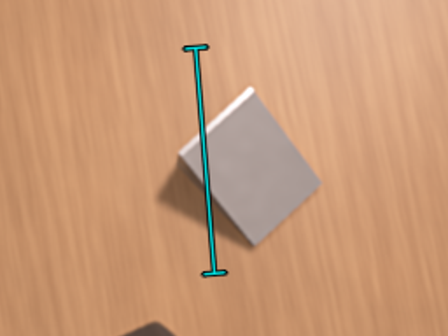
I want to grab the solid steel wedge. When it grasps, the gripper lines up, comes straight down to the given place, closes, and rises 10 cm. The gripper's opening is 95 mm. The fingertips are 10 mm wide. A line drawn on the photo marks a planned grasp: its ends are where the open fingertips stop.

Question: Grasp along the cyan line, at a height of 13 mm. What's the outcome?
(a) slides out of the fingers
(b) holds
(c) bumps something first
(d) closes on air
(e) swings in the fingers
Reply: a
